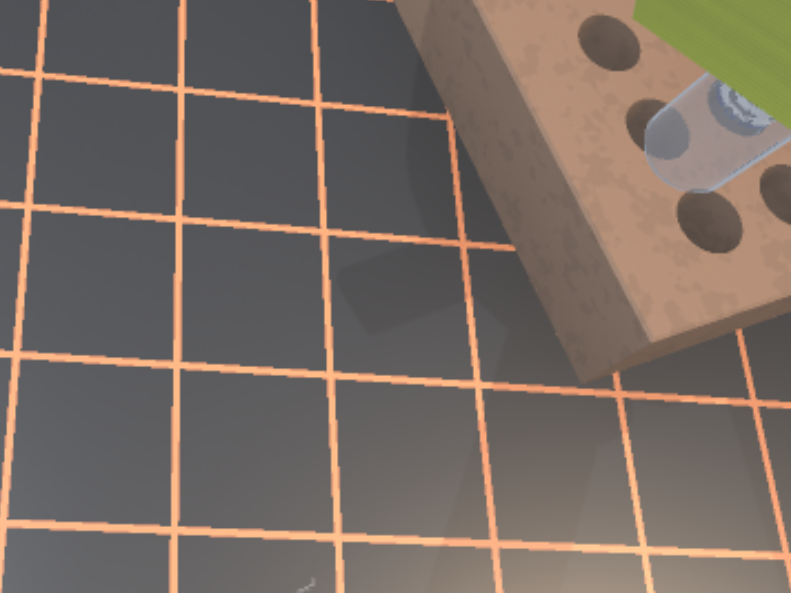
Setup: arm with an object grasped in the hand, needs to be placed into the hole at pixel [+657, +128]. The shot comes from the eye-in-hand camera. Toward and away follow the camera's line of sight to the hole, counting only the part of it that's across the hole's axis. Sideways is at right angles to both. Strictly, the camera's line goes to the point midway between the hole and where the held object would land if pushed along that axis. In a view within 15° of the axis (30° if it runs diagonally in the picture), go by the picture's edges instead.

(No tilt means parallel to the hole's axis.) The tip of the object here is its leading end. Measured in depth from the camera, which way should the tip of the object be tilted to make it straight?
Toward the camera

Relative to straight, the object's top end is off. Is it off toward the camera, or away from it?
toward

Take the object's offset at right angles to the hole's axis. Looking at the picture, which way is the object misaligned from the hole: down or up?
Down

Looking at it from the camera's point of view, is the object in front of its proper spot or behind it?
front

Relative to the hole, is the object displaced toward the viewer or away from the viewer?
Toward the viewer

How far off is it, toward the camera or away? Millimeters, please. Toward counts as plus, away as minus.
+36.0 mm
